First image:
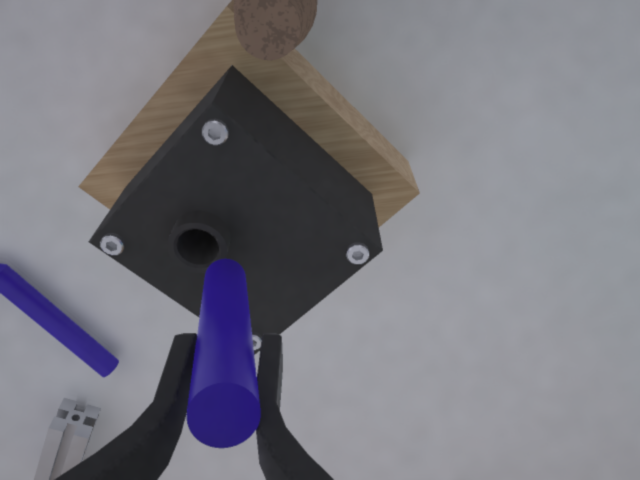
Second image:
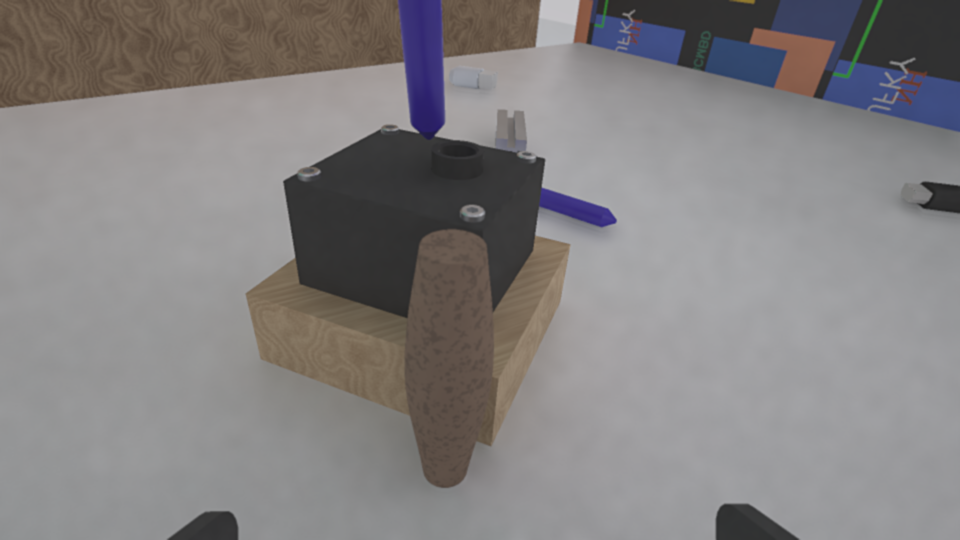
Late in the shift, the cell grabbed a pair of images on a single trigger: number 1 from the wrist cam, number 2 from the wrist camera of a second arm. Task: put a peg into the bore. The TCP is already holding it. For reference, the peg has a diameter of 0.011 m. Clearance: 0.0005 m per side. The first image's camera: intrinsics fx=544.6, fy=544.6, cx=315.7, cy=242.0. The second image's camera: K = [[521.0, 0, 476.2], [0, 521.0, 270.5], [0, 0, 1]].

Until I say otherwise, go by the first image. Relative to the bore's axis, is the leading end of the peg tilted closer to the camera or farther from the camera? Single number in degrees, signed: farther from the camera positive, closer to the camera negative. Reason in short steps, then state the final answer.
Leading end at (225, 271)
50 mm back along its center line: (224, 343)
If it were straight, that would be at (191, 408)
The difference has a component of 60.5 px closer to the camera
At about 3.55 px/mm, that's 60.5 / 3.55 = 17.0 mm
Its back end leans asin(17.0 / 50) = 20° that way, so its leading end points farther from the camera
=> 20
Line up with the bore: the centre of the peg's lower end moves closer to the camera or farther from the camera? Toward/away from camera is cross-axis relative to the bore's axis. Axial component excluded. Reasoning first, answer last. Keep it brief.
The first image: leading end at (225, 271), bore at (197, 248)
The second image: leading end at (429, 137), bore at (457, 149)
Let g be the gap along the axis, d the offset away from the first image's camera, and s the offset to the right in the first image
s ≈ 9.3 mm
In the first image it looks 3.6 mm out along the axis: 0.56 g + 0.82 d - 0.04 s = 3.6
In the second image it looks 3.2 mm out along the axis: 0.94 g + 0.35 d - 0.01 s = 3.2
Solving: g = 2.3 mm, d = 3.3 mm
=> closer
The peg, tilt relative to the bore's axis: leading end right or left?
left
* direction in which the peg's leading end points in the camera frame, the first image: [-0.16, -0.23, 0.96]
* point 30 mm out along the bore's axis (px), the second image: (461, 48)
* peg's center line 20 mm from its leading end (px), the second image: (425, 82)
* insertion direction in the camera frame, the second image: [-0.06, 0.83, 0.55]
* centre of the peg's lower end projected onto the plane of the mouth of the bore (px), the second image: (428, 144)
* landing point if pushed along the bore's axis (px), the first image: (226, 266)
